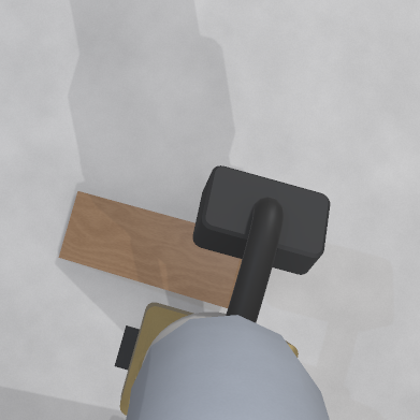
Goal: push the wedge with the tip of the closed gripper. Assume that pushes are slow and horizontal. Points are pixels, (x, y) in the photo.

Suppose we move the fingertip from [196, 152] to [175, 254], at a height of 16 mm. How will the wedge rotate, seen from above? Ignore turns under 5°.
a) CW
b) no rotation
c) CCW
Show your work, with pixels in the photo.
In the photo, it goes mostly down.
The center of mass is at [174, 254].
The push's line passes through the center of mass.
Pushing down, through the center of mass, slides it with almost no turn.
Answer: b
